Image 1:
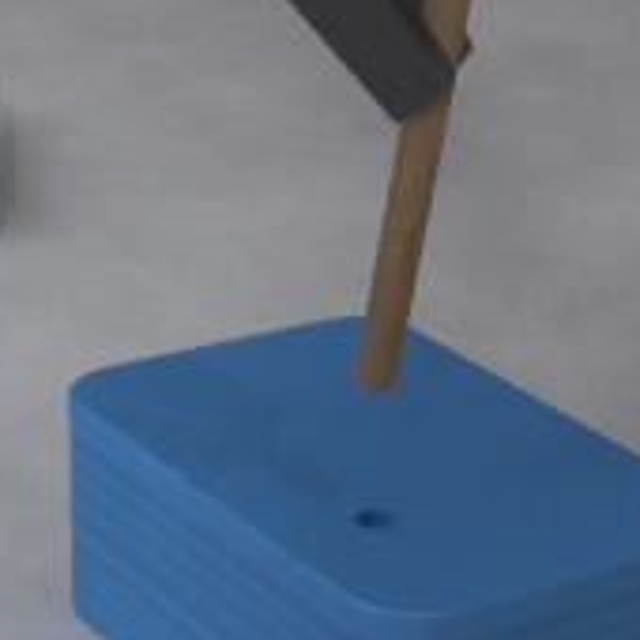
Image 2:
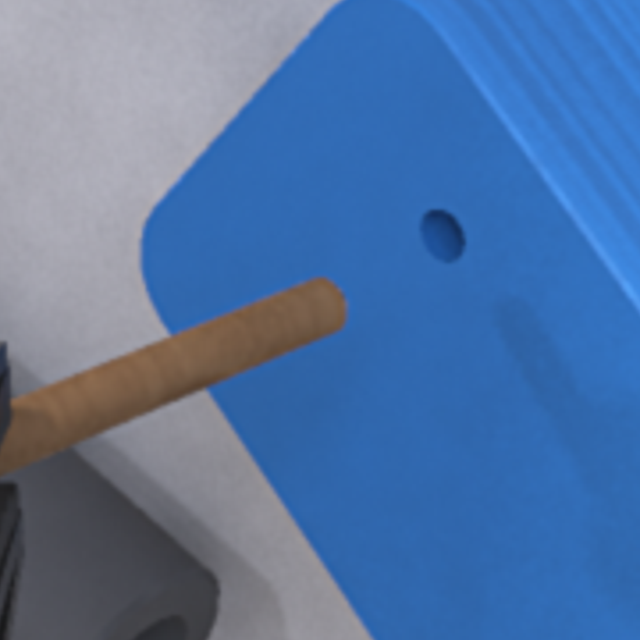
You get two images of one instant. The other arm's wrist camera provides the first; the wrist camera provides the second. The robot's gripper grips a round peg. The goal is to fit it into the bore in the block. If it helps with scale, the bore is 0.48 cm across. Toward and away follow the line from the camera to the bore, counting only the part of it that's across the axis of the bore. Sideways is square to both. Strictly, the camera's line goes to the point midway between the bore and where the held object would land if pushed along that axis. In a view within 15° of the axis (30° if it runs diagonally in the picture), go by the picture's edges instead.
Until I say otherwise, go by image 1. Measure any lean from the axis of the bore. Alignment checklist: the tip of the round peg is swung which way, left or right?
left

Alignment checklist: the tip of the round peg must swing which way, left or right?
right

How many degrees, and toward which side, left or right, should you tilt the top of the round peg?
7 degrees, left

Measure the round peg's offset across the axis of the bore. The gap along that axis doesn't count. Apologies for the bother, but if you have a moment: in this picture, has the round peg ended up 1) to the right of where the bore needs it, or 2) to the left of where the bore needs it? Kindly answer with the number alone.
2
